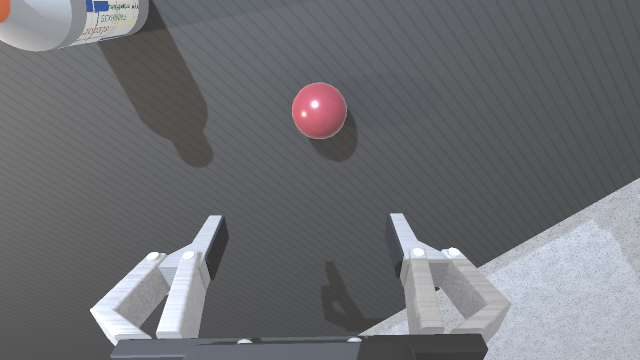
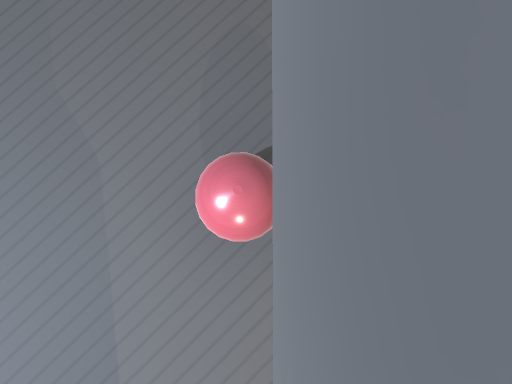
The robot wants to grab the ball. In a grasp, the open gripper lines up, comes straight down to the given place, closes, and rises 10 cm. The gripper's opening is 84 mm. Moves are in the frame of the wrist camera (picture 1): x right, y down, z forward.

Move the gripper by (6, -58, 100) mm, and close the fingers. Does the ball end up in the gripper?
No.

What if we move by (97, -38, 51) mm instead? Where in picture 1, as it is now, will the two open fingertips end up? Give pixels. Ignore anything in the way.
(388, 161) and (508, 160)

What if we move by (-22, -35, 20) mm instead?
(201, 162) and (342, 161)

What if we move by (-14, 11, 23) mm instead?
(216, 238) and (354, 236)

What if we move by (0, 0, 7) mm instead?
(230, 225) and (383, 223)

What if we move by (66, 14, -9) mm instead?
(353, 259) and (521, 256)

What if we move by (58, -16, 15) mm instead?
(335, 195) and (480, 193)

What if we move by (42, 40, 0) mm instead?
(306, 302) and (464, 299)

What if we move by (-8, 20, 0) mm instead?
(212, 265) and (371, 263)
